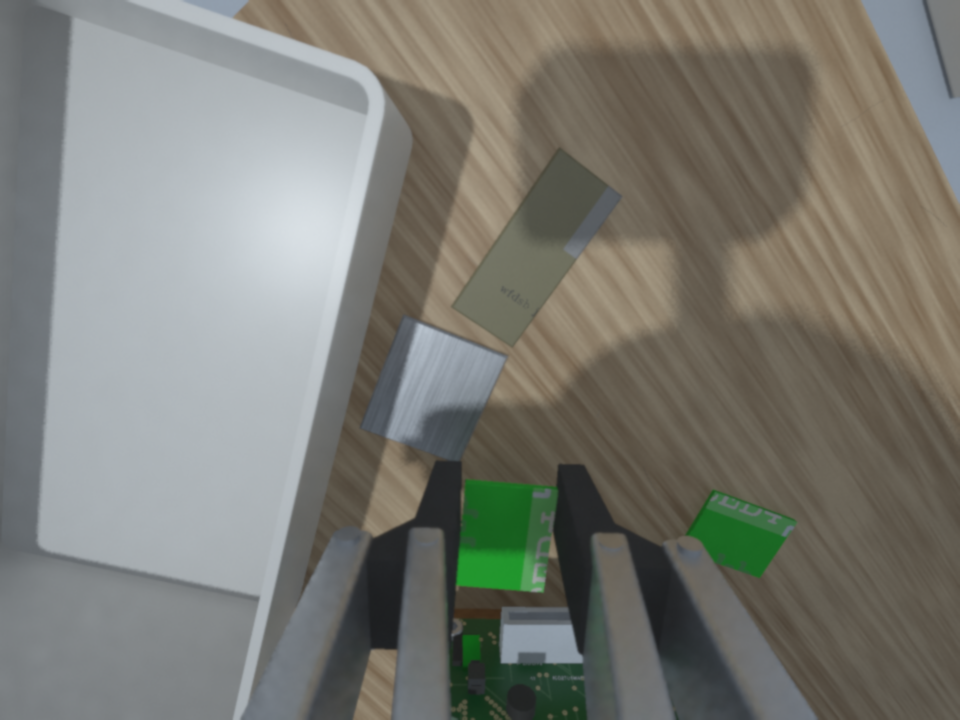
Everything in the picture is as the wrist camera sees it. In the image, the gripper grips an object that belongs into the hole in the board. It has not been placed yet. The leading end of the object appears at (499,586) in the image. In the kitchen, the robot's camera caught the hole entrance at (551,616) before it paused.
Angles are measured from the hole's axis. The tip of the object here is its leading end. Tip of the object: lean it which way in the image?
Right

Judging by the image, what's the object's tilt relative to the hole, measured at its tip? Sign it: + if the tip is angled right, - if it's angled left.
-2.3°

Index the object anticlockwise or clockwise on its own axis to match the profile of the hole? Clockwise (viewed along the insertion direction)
anticlockwise

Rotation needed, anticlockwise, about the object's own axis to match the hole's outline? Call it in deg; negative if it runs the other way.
2.9

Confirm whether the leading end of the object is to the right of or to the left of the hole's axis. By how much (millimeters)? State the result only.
left, 15 mm

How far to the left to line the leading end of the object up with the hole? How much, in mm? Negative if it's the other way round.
-15

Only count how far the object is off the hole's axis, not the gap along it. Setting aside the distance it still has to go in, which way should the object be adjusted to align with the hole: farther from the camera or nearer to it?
Farther

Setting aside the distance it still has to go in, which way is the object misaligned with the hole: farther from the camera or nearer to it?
Nearer
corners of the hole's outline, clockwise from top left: (508,611), (593,612), (595,620), (509,619)
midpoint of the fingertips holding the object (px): (508,497)
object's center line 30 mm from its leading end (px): (510,491)
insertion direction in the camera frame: [-0.04, 0.95, 0.29]
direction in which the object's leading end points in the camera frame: [-0.08, 0.95, 0.29]
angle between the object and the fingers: 90.5°
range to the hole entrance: 16.5 cm
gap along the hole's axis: 12 mm
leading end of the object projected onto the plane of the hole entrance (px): (497,622)
